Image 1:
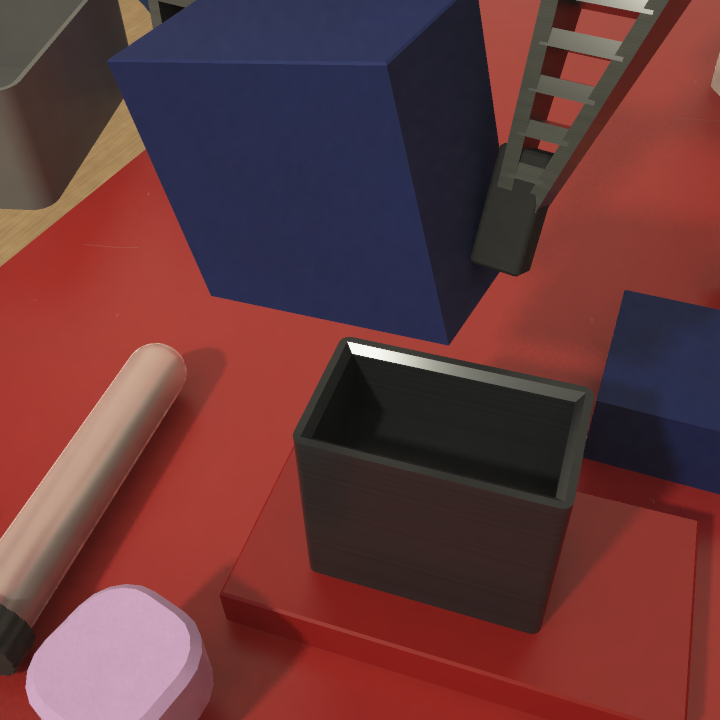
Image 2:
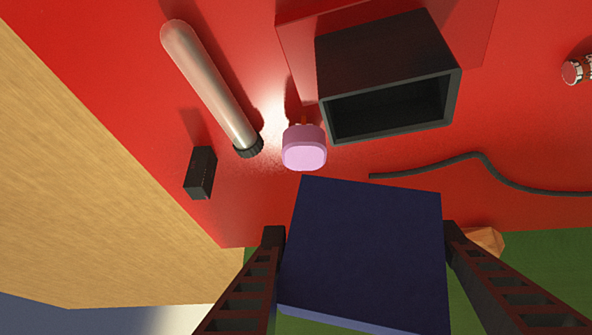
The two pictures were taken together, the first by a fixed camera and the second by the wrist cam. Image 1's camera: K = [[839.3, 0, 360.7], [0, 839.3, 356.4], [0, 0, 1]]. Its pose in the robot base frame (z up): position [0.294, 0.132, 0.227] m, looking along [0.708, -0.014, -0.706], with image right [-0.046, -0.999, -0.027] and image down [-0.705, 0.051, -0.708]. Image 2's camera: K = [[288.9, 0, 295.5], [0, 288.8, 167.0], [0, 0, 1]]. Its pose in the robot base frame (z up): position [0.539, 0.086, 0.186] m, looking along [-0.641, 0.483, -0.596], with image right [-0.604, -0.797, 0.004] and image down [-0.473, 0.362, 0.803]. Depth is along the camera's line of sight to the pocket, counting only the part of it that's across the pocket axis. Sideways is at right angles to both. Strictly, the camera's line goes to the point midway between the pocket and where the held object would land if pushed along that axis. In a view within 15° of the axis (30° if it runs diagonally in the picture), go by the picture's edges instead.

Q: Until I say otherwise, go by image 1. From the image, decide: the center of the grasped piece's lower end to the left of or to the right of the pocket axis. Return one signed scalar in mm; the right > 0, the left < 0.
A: -20
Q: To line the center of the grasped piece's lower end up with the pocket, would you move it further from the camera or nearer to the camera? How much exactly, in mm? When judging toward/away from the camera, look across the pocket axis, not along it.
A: further, 1 mm
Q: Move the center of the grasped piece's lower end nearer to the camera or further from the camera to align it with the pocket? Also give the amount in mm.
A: further, 1 mm
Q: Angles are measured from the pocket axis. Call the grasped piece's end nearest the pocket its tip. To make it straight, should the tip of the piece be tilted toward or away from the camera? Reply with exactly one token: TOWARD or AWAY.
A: AWAY
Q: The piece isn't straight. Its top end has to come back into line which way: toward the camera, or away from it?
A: toward
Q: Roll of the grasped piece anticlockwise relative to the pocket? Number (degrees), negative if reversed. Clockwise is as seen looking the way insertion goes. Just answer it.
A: -12
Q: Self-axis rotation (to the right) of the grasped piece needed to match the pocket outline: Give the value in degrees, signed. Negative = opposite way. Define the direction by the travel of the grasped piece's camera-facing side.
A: +12
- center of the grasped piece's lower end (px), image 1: (356, 275)
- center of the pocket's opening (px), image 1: (445, 414)
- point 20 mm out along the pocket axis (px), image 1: (449, 355)
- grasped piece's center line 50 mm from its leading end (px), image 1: (286, 37)
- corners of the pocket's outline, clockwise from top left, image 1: (351, 348), (576, 396), (556, 492), (311, 432)
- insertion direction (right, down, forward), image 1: [0.03, 0.71, 0.71]
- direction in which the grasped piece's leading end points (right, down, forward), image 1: [0.23, 0.73, 0.64]
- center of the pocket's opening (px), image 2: (387, 113)
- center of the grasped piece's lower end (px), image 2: (364, 198)
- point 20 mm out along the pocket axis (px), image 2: (395, 141)
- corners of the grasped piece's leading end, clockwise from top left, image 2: (302, 173), (440, 192), (420, 220), (304, 203)
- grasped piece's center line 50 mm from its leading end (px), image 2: (353, 317)
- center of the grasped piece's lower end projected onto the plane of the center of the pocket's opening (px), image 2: (352, 129)
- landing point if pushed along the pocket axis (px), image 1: (362, 417)
